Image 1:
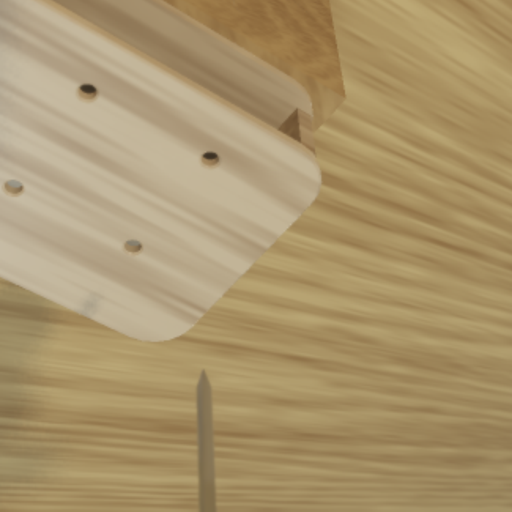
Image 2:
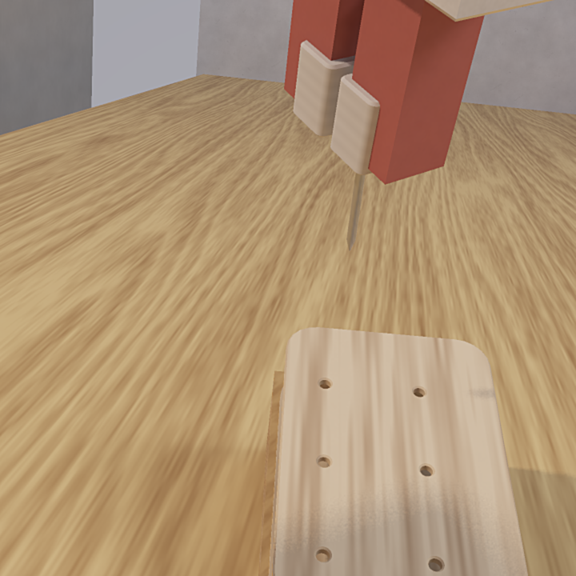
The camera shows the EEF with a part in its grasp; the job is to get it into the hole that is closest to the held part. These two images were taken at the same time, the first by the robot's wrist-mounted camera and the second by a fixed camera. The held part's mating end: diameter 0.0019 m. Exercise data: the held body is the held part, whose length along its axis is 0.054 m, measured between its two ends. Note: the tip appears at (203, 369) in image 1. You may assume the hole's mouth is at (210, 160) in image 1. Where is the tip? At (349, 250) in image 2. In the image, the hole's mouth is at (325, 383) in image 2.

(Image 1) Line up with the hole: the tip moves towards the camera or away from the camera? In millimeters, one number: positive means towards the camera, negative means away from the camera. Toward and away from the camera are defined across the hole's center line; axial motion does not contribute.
0.0
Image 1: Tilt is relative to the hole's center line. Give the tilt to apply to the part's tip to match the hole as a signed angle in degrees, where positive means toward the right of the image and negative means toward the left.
+2.1°
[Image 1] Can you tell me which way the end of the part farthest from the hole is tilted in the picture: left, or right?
Right
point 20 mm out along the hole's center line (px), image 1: (208, 248)
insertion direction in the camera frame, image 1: [-0.04, -0.53, 0.85]
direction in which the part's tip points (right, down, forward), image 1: [-0.07, -0.53, 0.85]
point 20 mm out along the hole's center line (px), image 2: (335, 323)
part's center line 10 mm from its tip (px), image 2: (355, 210)
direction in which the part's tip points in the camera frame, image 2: [-0.07, 0.76, 0.65]
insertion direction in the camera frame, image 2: [-0.08, 0.74, 0.67]
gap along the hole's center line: 41.7 mm
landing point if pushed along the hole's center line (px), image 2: (326, 384)
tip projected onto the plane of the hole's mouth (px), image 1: (206, 160)
